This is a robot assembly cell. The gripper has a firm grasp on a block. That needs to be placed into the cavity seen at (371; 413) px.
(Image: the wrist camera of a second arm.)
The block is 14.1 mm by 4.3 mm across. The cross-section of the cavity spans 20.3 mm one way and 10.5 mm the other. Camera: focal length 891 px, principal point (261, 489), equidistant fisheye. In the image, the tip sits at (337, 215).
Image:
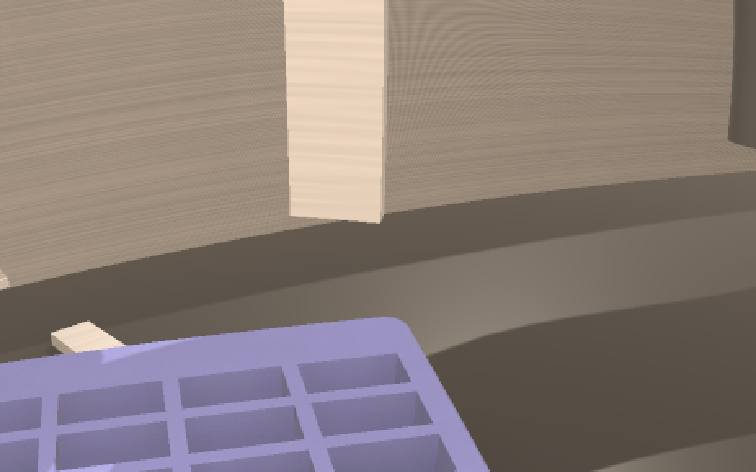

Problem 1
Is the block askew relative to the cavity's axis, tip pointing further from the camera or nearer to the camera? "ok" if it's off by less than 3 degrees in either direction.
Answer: ok

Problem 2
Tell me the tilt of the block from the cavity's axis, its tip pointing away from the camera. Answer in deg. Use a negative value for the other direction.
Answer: 0

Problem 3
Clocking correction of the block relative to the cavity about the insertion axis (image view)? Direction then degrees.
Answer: CCW 24 deg

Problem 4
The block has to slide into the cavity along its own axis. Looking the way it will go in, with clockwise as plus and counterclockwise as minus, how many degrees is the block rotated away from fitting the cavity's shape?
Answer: +24°

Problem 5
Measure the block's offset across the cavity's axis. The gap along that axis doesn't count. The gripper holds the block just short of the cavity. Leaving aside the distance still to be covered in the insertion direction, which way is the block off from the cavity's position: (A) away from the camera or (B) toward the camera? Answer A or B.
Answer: B

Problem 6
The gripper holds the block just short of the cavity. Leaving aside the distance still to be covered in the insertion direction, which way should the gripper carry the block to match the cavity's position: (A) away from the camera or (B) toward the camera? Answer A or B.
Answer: A
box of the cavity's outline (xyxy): [310, 391, 433, 437]
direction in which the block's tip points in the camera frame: [0.04, 0.76, 0.65]
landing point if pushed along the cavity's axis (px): (336, 418)
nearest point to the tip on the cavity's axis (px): (378, 211)
